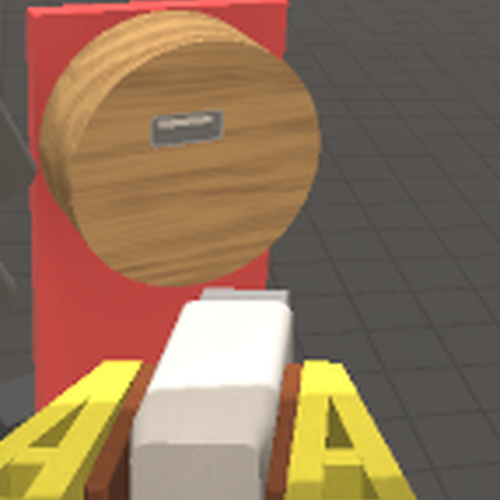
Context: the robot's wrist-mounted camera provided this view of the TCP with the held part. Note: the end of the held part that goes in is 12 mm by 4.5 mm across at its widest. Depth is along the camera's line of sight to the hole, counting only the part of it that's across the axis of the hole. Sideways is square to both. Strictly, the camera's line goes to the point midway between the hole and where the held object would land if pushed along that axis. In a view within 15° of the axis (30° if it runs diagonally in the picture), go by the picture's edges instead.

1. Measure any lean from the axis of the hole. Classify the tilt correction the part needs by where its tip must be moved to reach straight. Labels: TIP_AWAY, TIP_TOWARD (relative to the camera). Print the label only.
TIP_TOWARD
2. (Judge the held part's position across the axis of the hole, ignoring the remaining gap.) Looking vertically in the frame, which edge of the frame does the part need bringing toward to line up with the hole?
The top edge
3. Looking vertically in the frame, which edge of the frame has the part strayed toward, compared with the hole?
The bottom edge
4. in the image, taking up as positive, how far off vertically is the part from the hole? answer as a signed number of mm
-12.7 mm
